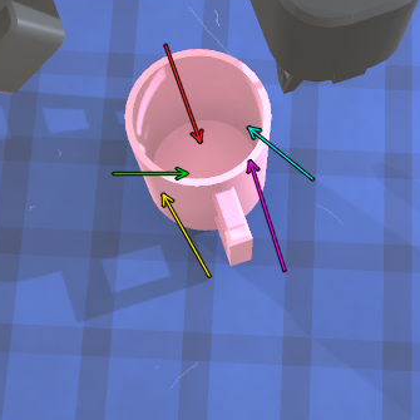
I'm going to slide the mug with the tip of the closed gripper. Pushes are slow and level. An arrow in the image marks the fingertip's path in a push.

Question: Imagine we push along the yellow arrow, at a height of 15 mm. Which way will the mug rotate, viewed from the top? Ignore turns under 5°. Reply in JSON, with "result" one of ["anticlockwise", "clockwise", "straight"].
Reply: {"result": "clockwise"}
